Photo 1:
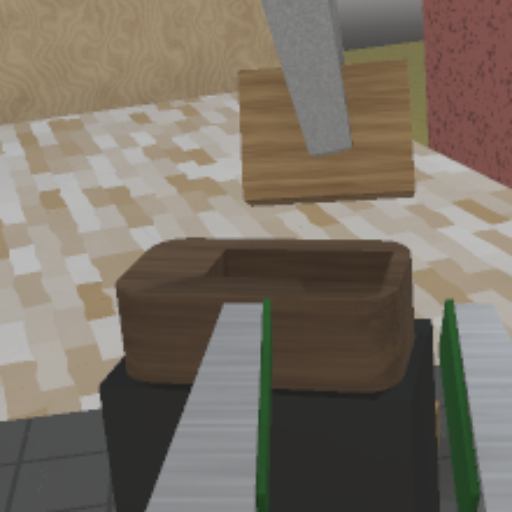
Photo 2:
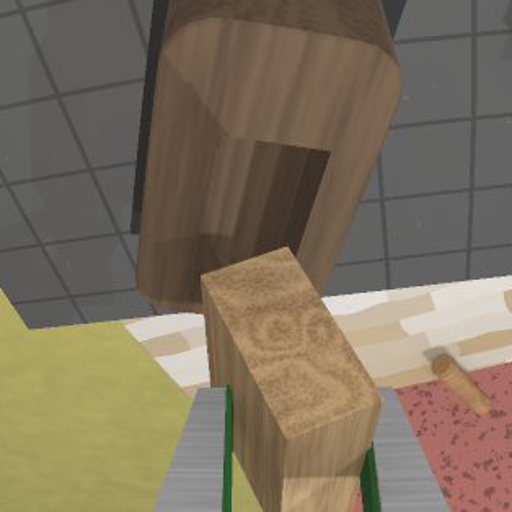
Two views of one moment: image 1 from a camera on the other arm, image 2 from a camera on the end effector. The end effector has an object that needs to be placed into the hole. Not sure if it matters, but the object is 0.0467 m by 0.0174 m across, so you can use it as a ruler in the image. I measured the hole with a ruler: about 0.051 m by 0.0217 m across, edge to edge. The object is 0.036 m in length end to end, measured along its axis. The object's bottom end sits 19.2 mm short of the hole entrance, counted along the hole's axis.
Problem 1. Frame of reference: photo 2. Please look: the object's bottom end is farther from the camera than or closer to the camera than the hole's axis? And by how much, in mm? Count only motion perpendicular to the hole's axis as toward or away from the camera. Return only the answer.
Farther, 10 mm
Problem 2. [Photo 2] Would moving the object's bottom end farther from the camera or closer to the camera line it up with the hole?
Closer
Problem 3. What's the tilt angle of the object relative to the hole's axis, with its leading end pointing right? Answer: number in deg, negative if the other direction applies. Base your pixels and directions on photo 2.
-24
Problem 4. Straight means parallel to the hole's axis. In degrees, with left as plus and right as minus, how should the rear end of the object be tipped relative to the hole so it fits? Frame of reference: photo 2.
+24°
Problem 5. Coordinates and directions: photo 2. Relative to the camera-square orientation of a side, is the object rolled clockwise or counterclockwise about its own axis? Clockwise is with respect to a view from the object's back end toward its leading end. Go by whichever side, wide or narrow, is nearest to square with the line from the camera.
Clockwise
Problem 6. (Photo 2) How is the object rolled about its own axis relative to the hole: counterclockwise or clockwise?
Counterclockwise
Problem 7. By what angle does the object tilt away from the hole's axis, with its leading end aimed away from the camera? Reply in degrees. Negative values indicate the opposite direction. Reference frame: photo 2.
1
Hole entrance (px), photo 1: (300, 263)
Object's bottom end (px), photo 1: (330, 198)
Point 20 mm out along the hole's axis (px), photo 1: (294, 196)
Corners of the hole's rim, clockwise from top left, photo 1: (226, 248), (394, 251), (382, 280), (203, 276)
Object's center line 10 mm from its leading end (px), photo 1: (328, 163)
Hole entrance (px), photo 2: (251, 234)
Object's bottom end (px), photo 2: (245, 335)
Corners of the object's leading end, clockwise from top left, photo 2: (200, 274), (287, 245), (281, 381), (212, 407)
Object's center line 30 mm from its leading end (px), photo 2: (310, 454)
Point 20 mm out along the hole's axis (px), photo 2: (251, 308)
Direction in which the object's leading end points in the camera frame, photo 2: [-0.41, -0.70, 0.58]
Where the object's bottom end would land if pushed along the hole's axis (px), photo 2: (246, 264)
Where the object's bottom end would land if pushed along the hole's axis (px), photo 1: (334, 263)
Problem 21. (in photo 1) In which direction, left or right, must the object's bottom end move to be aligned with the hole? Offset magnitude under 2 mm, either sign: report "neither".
Left
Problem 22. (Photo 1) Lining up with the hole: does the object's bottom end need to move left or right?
Left
